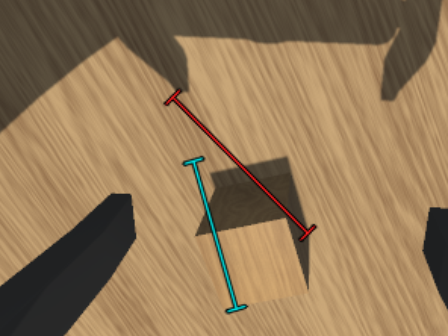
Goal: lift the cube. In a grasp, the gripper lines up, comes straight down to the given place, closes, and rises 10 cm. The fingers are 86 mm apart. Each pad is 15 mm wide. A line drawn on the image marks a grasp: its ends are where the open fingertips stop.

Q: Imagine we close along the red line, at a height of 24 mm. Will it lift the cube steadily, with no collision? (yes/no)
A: no
